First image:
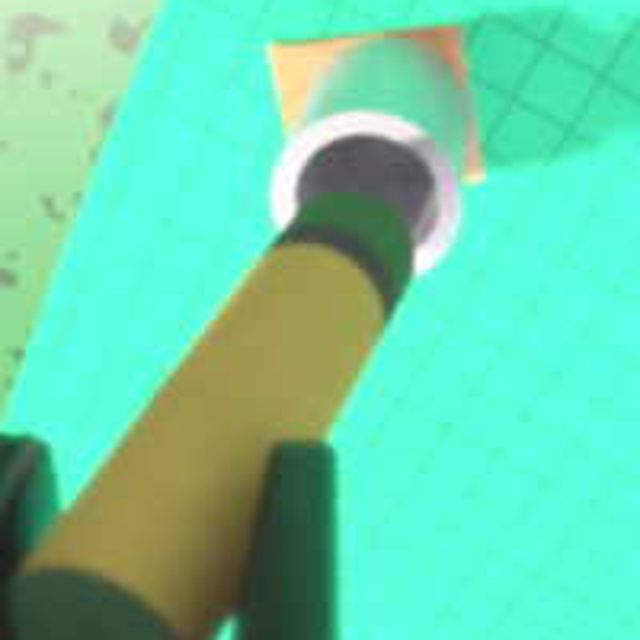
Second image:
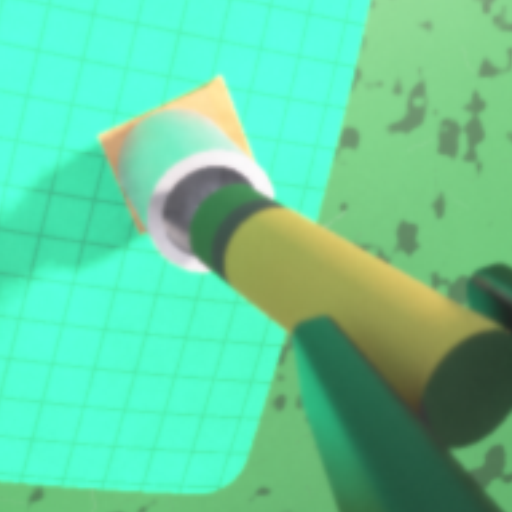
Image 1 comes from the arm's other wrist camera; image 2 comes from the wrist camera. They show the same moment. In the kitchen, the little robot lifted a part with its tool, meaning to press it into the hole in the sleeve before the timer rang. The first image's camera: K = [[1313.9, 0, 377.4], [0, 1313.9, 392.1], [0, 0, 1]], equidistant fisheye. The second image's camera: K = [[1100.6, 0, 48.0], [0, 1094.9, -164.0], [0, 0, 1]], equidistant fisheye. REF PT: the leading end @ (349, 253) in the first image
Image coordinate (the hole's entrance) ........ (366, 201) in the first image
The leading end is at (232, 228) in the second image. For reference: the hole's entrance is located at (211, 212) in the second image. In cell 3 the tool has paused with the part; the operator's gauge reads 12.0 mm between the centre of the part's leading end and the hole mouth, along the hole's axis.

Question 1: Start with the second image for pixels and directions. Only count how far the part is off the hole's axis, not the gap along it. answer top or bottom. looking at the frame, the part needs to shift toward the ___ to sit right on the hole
bottom
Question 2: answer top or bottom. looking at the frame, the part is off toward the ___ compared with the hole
top
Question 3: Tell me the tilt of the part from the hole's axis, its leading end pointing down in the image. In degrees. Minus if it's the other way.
2
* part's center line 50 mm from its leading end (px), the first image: (180, 513)
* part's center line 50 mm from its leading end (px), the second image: (396, 339)
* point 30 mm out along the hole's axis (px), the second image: (261, 276)
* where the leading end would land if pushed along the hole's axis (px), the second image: (213, 205)
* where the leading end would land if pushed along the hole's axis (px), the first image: (361, 209)
